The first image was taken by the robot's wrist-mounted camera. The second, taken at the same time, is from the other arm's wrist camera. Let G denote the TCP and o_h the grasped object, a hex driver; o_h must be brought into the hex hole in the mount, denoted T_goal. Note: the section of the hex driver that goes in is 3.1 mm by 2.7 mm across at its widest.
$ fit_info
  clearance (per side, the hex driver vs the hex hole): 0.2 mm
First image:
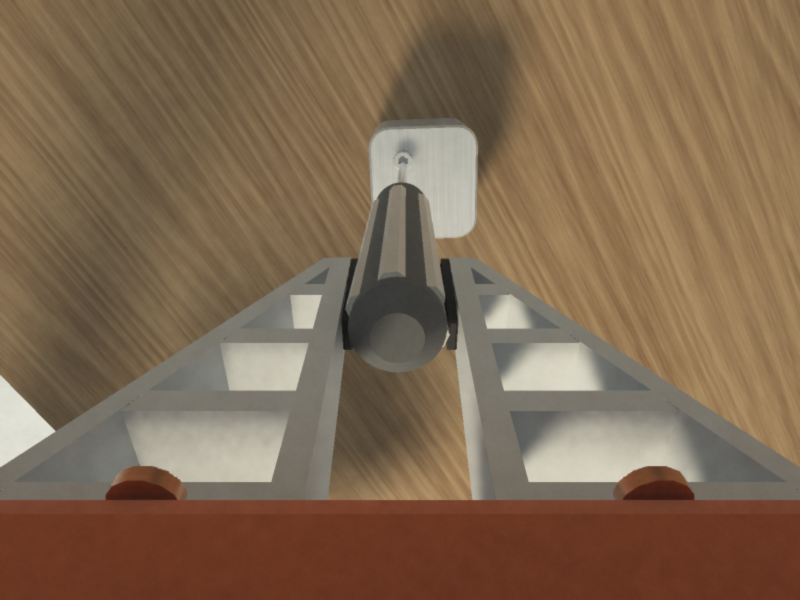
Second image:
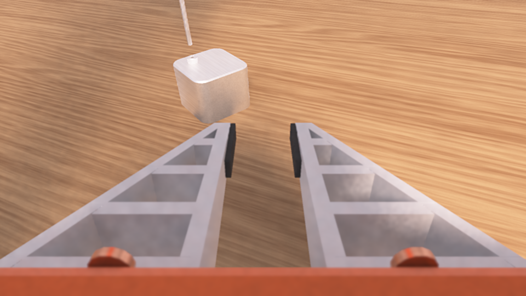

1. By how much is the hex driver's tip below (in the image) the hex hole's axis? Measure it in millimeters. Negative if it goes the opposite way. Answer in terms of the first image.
0.6
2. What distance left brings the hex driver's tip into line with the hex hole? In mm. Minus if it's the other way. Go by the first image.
0.0
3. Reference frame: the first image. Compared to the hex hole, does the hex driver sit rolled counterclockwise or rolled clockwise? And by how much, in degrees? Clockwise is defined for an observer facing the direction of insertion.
Can't tell exactly from this view: probably between 9 deg clockwise and 18 deg counterclockwise. I'd look again from closer, or from another side.
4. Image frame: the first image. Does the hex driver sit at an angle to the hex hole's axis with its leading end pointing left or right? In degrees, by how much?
1 deg right
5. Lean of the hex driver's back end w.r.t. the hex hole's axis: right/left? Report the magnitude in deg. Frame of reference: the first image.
1 deg left
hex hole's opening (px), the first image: [402, 161]
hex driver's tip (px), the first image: [403, 166]
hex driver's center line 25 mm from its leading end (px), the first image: [402, 179]
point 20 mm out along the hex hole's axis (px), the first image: [403, 170]
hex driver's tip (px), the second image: [190, 44]
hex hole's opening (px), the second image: [192, 56]
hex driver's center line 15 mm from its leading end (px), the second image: [185, 22]
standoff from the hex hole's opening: 8.7 mm
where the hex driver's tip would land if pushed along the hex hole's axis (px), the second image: [192, 57]
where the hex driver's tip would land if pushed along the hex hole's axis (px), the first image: [402, 162]
